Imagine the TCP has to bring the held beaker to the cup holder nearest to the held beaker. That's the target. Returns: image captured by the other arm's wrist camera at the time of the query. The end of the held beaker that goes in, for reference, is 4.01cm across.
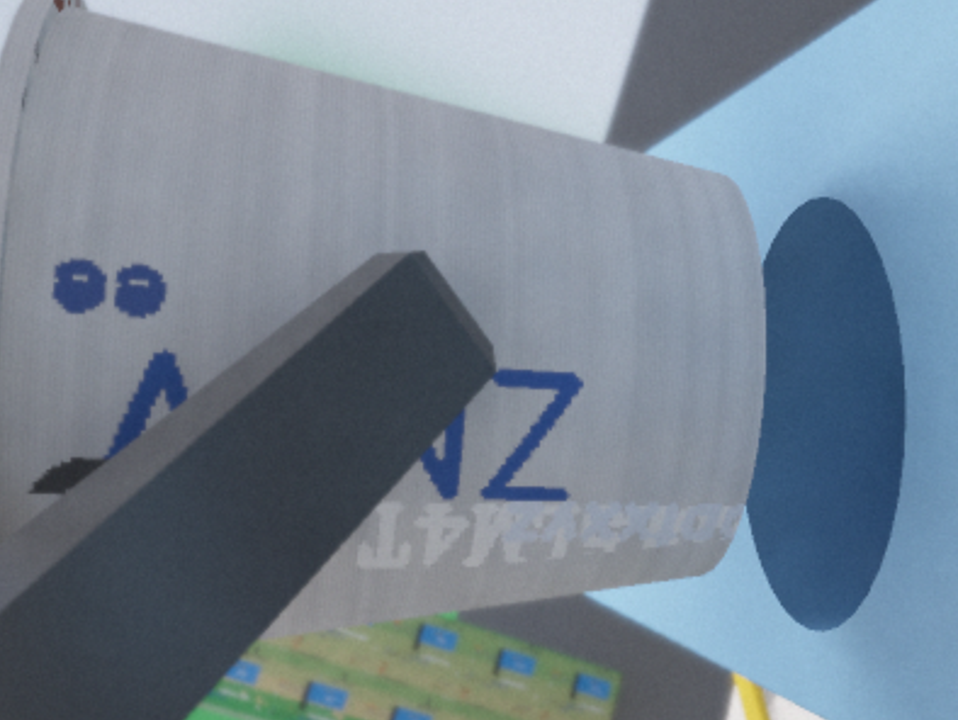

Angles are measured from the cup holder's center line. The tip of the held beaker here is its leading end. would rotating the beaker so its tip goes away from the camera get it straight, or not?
yes
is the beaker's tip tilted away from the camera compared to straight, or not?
no
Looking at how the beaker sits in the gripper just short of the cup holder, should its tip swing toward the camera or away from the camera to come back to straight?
Its tip should swing 2° away from the camera.
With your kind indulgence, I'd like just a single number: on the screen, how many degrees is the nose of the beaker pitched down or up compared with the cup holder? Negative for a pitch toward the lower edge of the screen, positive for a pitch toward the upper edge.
-2°
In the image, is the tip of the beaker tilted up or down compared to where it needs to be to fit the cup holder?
down
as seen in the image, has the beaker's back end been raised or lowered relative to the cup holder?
it's been raised.
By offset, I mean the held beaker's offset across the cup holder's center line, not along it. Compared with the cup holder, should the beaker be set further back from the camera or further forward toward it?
Further forward
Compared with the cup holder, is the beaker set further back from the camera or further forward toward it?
Further back
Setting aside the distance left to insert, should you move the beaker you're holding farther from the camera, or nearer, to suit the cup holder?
Nearer
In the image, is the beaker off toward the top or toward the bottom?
Top
